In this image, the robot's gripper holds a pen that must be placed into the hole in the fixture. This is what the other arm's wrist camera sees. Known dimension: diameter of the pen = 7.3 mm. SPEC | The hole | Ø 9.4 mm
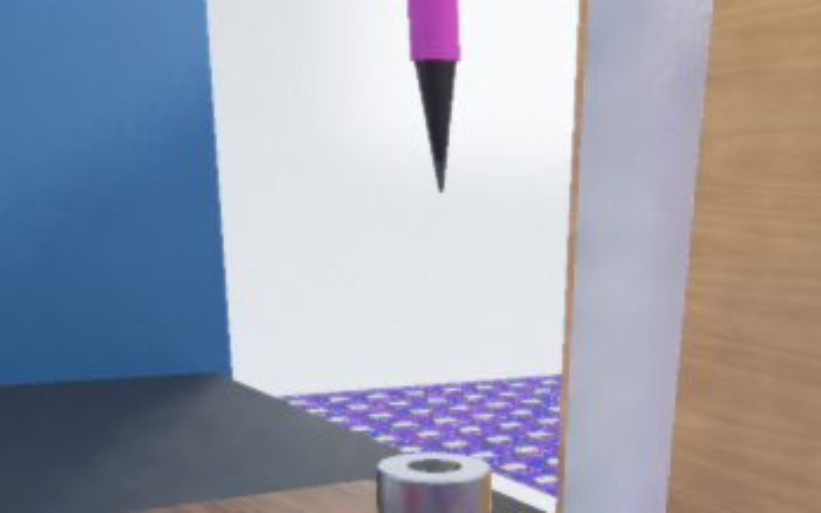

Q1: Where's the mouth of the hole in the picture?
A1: (434, 465)

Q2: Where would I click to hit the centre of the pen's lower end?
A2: (441, 192)

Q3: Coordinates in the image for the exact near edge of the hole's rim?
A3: (434, 472)

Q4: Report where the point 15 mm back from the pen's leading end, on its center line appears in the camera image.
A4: (436, 80)

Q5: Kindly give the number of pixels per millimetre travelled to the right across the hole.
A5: 6.0

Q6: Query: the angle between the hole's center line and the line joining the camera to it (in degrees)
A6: 76

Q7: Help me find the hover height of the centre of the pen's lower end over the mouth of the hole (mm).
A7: 42.6

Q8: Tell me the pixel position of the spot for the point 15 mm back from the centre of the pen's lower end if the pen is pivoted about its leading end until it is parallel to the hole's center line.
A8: (441, 80)

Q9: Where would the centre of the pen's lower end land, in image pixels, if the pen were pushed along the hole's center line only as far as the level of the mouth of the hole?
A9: (440, 470)

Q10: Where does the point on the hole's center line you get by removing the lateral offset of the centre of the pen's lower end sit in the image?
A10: (434, 192)

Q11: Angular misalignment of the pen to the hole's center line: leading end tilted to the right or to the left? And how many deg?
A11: 3° right

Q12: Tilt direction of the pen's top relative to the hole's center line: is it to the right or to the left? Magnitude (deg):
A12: 3° left

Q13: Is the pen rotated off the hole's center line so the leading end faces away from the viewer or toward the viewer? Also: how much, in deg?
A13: 1° away

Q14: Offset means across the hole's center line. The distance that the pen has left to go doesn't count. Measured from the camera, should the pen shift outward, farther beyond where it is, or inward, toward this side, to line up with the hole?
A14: Outward

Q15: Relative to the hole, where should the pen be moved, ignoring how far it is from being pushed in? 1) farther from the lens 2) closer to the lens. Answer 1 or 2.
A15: 1

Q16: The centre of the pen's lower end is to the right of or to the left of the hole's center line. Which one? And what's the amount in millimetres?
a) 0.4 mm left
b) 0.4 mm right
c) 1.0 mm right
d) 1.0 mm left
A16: c

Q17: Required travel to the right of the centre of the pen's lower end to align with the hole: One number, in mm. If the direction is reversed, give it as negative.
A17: -1.0
